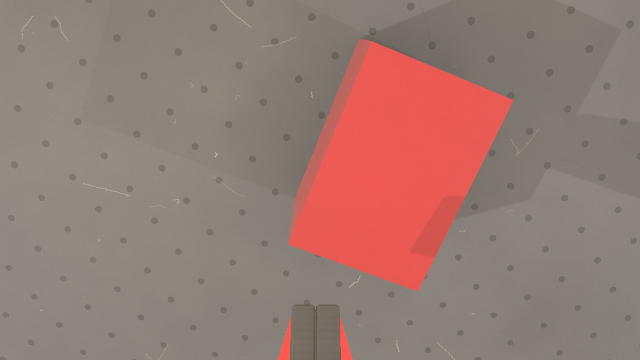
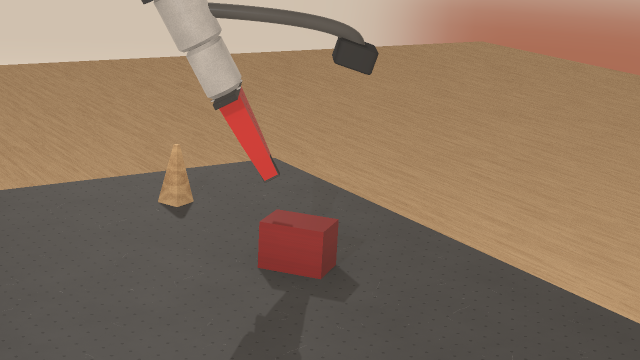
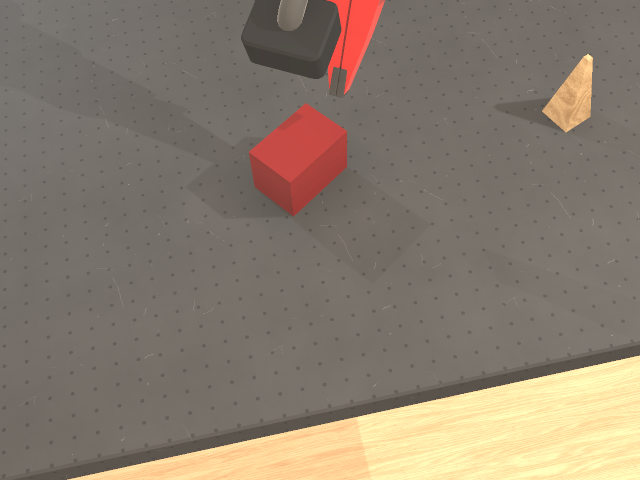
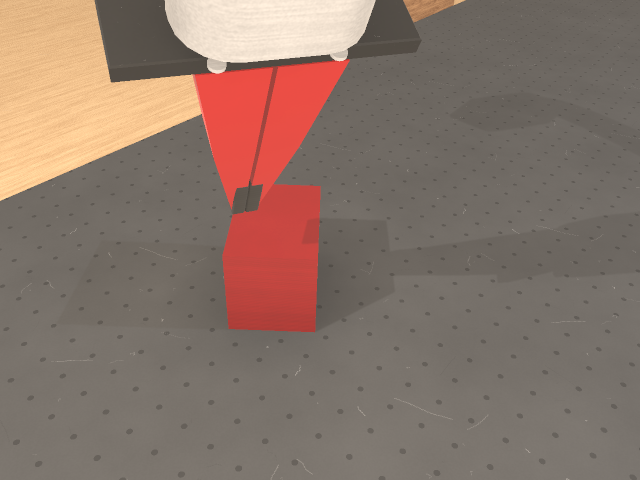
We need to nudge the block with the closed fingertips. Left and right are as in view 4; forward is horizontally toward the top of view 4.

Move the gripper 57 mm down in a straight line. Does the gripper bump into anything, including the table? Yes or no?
Yes
